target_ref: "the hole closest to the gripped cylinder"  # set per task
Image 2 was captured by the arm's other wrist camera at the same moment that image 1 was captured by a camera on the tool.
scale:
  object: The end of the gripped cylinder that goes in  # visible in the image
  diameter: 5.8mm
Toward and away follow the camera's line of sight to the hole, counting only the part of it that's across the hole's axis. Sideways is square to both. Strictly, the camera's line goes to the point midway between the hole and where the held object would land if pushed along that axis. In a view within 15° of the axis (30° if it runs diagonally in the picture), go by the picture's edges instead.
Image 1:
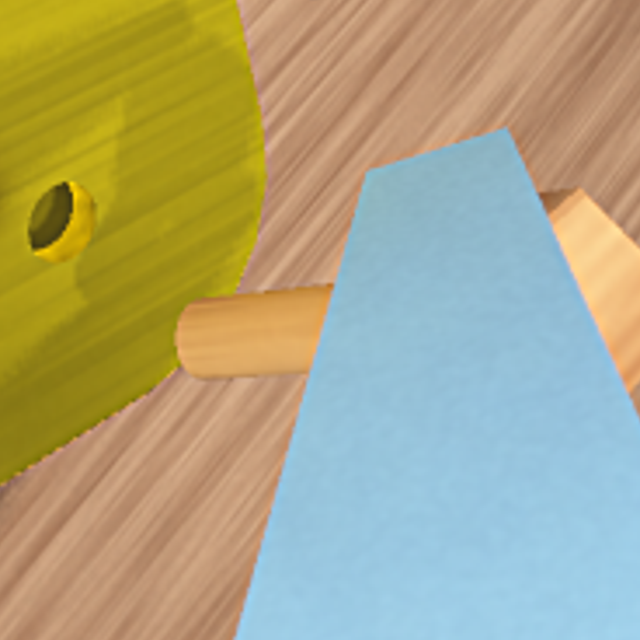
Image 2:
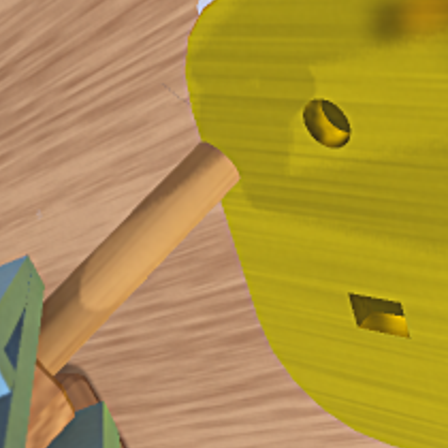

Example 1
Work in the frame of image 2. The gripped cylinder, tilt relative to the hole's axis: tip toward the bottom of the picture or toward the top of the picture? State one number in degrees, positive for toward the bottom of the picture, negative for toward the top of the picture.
-6

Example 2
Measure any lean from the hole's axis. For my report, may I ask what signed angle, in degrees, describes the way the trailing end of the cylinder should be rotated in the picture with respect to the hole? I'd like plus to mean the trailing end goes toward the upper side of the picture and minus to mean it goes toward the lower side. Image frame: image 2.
+6°

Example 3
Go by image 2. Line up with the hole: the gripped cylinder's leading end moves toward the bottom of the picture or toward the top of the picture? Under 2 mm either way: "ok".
Down

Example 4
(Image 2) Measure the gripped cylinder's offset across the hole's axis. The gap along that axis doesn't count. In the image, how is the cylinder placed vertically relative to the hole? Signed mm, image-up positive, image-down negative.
+4.5 mm

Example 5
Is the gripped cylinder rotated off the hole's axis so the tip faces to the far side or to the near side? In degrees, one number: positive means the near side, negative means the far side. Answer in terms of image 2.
19

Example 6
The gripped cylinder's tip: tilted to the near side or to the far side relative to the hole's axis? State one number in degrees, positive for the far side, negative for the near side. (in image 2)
-19

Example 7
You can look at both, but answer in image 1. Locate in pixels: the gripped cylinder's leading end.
[204, 338]

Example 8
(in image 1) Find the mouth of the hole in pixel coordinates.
[62, 222]

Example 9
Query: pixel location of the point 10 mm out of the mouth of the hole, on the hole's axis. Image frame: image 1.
[127, 255]

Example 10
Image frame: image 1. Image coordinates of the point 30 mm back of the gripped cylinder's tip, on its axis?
[499, 312]

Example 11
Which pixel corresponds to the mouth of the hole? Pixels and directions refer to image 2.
[326, 123]

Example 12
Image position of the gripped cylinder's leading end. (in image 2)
[218, 161]

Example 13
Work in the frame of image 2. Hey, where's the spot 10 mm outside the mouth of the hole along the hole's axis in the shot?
[278, 166]

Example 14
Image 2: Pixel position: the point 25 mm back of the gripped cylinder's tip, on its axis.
[53, 333]

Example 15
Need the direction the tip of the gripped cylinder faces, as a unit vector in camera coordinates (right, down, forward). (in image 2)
[0.66, -0.65, 0.37]

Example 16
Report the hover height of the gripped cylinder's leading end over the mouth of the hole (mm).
17.9 mm

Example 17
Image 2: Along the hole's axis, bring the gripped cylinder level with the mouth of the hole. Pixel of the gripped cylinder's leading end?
[310, 86]

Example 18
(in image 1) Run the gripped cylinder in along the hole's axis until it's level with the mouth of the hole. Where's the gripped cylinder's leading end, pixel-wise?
[83, 272]
